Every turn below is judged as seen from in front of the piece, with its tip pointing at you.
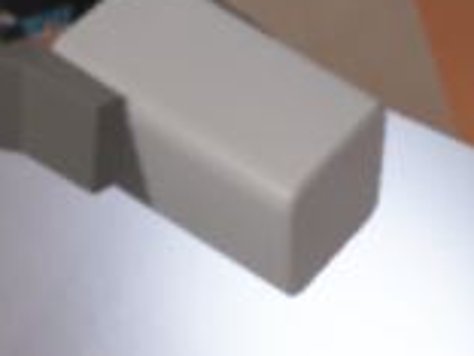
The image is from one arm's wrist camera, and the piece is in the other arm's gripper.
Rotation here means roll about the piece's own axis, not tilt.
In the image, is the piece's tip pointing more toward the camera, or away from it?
toward

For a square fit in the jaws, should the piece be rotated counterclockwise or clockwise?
clockwise
